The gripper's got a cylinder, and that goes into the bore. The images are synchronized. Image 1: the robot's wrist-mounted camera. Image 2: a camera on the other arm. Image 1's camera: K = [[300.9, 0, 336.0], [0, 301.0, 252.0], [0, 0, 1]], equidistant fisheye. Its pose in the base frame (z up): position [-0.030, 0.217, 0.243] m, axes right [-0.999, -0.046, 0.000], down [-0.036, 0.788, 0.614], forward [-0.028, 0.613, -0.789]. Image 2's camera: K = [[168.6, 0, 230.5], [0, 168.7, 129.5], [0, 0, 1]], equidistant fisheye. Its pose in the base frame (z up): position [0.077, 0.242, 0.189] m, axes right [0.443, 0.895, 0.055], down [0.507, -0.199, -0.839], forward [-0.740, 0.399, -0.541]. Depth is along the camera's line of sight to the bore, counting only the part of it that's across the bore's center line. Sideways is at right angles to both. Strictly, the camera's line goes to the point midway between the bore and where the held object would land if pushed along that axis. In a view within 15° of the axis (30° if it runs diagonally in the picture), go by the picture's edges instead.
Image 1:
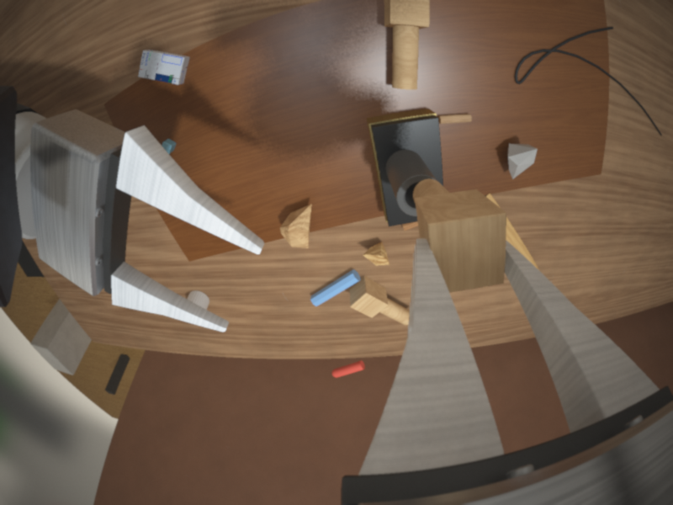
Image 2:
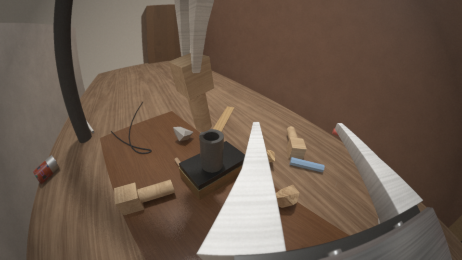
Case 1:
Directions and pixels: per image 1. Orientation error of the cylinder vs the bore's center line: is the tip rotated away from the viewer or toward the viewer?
away

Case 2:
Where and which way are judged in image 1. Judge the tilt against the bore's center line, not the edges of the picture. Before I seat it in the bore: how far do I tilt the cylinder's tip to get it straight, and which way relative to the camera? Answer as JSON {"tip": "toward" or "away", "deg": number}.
{"tip": "toward", "deg": 14}

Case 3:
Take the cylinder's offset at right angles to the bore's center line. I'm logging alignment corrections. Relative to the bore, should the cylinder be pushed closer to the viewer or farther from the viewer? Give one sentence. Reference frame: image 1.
It should be pushed farther from the viewer.
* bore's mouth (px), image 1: (419, 196)
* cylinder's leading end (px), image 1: (429, 194)
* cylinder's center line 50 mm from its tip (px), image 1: (447, 222)
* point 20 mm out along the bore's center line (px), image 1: (427, 211)
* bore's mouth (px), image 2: (211, 135)
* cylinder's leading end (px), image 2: (203, 126)
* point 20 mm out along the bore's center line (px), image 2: (211, 122)
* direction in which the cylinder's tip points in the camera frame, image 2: [0.08, 0.71, 0.70]
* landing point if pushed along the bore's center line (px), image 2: (204, 137)
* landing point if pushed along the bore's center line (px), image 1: (422, 183)

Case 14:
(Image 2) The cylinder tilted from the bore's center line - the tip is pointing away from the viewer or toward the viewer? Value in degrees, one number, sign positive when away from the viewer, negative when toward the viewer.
+10

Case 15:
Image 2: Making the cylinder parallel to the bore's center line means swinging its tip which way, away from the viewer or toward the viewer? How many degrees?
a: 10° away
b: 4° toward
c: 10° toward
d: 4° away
c
